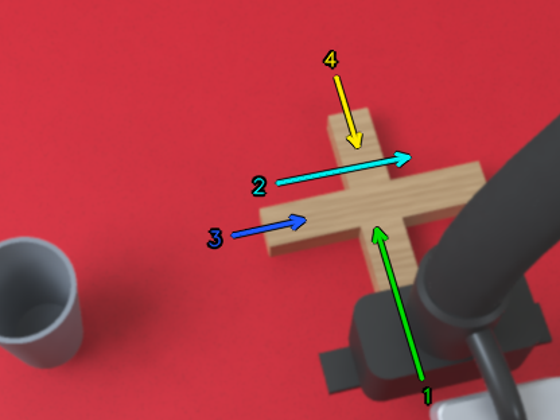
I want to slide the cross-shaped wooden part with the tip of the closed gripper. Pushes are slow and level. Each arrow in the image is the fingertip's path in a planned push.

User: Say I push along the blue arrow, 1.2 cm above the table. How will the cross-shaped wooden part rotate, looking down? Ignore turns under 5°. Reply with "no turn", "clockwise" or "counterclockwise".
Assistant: no turn

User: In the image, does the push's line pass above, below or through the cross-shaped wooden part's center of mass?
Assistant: Through it

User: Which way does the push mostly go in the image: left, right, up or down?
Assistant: right

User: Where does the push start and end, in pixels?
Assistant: From (233, 235) to (303, 220)
